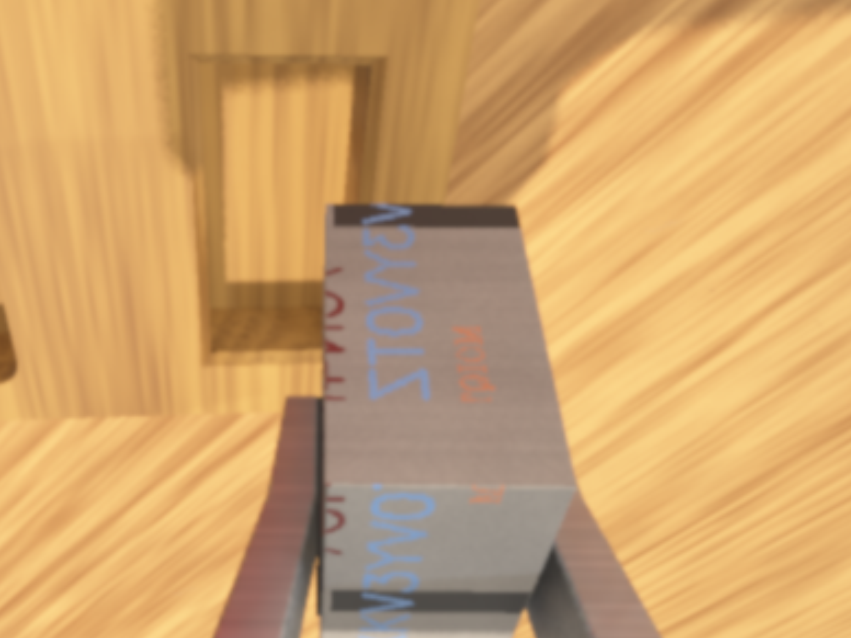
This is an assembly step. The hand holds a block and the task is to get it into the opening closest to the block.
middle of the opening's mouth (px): (282, 230)
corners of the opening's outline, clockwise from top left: (199, 67), (374, 69), (345, 355), (211, 358)
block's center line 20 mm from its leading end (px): (410, 441)
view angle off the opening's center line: 29 deg
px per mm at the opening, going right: 5.6
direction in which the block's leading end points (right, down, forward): [0.01, -0.80, 0.59]
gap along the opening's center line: 27.8 mm
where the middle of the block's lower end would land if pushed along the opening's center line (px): (375, 257)
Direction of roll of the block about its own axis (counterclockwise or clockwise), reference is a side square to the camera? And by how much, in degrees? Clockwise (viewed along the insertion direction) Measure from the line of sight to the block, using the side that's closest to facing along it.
8 deg clockwise
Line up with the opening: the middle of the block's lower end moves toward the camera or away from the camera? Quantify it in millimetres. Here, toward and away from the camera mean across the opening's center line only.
10.0 mm toward
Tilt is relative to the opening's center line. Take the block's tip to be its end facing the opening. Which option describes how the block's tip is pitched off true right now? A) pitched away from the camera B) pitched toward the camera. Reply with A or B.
B
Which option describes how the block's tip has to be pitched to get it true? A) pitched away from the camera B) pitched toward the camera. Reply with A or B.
A
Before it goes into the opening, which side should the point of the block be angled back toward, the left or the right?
It should be angled back toward the left.
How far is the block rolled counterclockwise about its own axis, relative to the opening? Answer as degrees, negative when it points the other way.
3
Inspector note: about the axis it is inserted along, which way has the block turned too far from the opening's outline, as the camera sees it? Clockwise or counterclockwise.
counterclockwise
